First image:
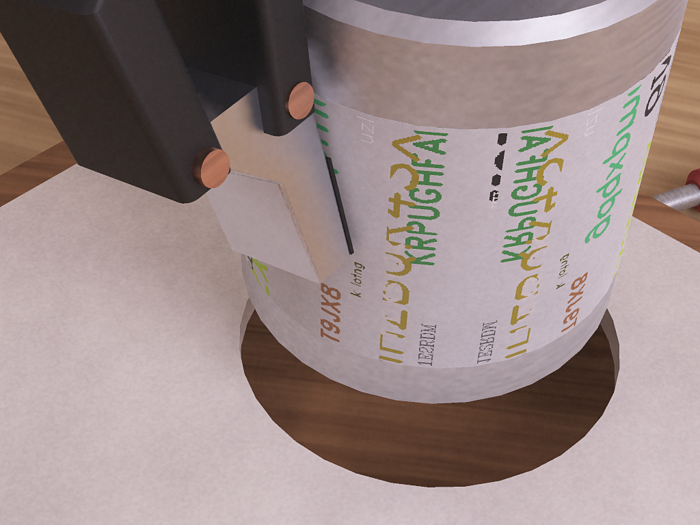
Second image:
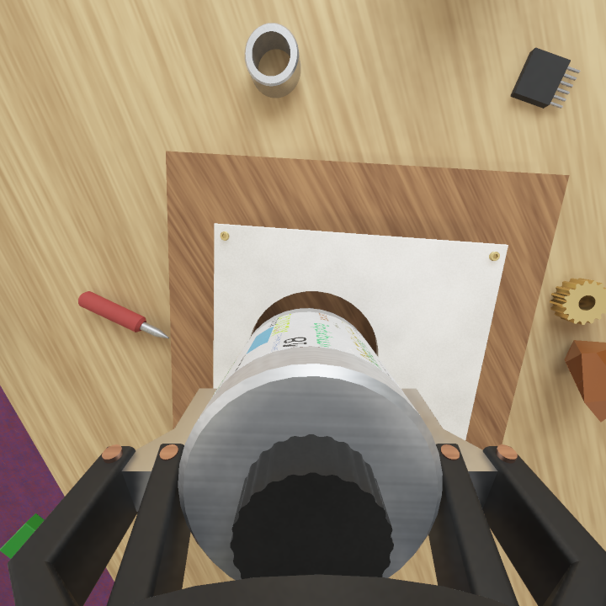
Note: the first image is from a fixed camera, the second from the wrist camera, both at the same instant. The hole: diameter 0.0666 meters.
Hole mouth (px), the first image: [428, 334]
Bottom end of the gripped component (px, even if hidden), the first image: [426, 259]
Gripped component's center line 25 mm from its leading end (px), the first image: [436, 153]
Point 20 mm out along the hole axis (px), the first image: [436, 250]
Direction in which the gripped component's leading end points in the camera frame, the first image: [-0.02, 0.66, 0.75]
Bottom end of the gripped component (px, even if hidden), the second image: [306, 373]
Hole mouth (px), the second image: [312, 354]
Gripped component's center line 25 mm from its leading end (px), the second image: [307, 398]
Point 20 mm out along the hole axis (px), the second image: [310, 371]
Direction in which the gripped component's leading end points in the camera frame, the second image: [0.00, -0.16, 0.99]
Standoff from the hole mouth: 14.5 mm
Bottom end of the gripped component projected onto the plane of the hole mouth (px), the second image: [308, 360]
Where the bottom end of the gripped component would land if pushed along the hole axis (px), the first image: [421, 319]

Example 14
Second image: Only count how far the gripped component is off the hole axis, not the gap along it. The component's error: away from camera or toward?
Away from the camera.

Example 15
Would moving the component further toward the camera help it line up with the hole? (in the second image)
Yes

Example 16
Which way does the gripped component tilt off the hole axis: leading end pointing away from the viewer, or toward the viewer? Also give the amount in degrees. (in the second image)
4° away

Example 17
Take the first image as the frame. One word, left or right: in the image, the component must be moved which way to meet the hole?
right
